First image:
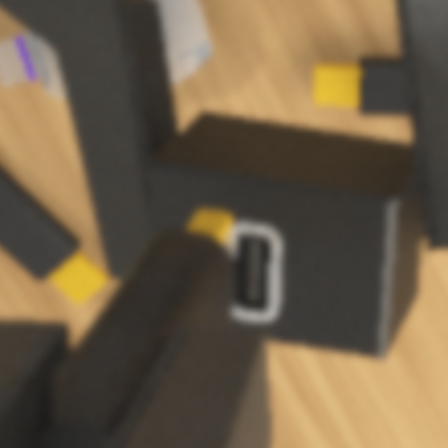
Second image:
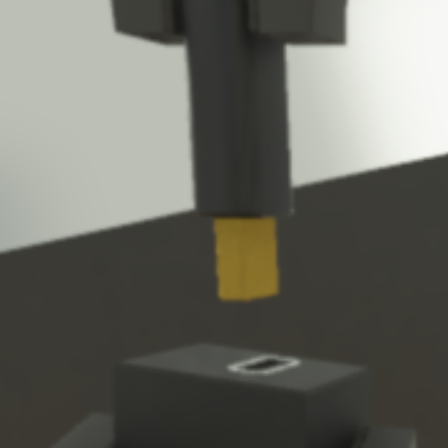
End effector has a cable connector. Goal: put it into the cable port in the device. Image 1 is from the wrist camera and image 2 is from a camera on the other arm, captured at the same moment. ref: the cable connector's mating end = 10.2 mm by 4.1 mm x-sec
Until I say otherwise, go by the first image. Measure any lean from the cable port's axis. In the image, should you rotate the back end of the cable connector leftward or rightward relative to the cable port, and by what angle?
Leftward, 5°

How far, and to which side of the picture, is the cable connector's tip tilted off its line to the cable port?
5° to the left

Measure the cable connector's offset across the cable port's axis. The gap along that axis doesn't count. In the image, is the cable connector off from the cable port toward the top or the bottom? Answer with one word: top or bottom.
top

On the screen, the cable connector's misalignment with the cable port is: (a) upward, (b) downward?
(a) upward

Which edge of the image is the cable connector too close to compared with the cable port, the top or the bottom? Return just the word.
top
